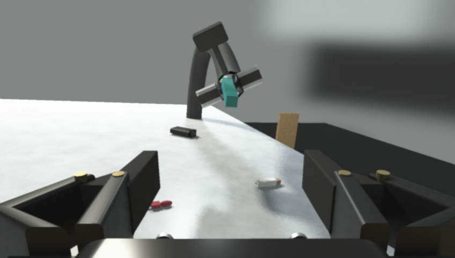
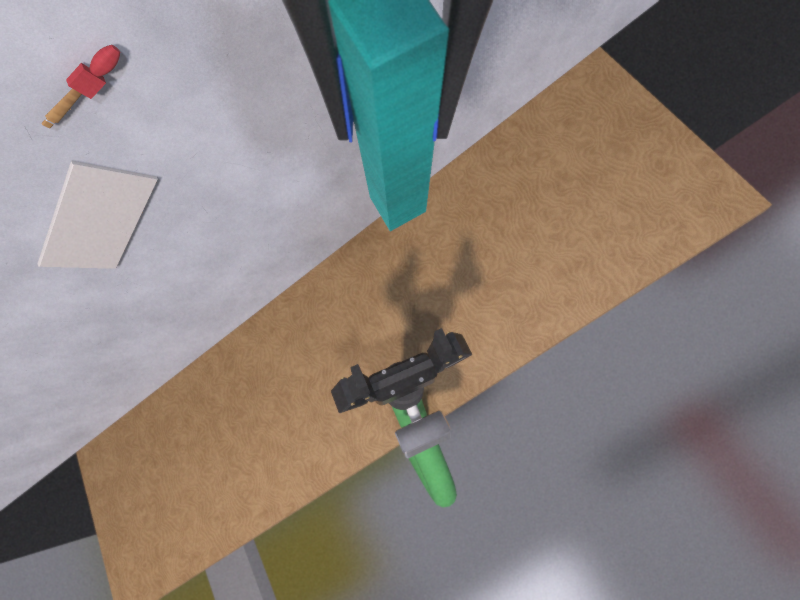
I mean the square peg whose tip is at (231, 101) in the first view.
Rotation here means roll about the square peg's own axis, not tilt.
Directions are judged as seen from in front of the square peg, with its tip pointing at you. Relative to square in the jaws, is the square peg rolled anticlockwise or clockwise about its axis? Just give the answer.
Clockwise

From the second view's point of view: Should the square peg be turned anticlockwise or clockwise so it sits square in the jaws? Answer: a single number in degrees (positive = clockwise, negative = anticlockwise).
29
